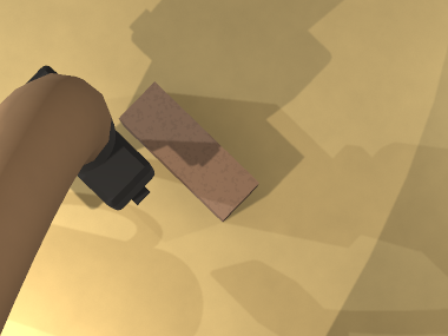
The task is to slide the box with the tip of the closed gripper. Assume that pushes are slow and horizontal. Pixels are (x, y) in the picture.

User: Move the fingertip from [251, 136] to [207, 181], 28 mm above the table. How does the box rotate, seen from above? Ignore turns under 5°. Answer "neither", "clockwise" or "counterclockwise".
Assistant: clockwise
